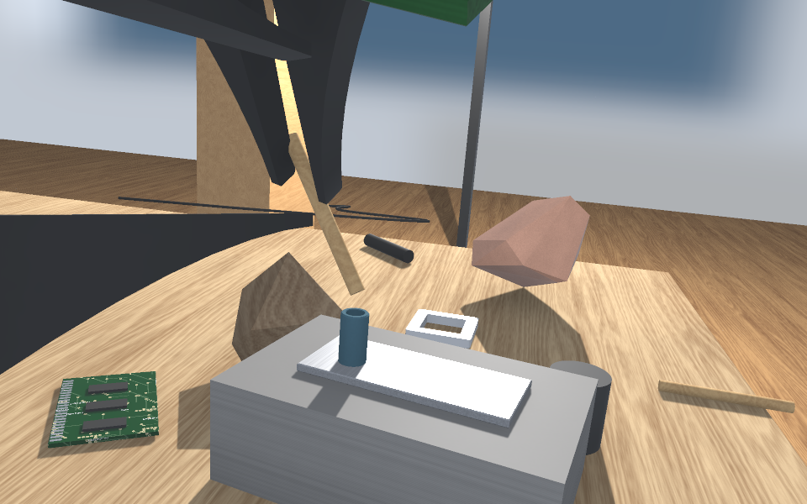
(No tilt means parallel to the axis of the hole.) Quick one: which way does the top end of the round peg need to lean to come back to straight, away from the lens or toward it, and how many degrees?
Toward the lens, 22°
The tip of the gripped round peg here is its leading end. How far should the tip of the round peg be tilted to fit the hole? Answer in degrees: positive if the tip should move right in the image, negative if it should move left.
-27°
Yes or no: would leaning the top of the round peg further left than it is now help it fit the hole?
no
